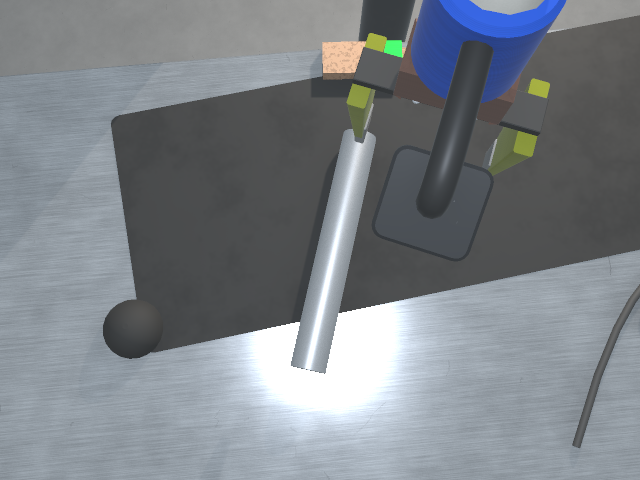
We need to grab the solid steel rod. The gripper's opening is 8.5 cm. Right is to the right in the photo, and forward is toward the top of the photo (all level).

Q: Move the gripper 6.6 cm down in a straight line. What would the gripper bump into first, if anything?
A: Nothing
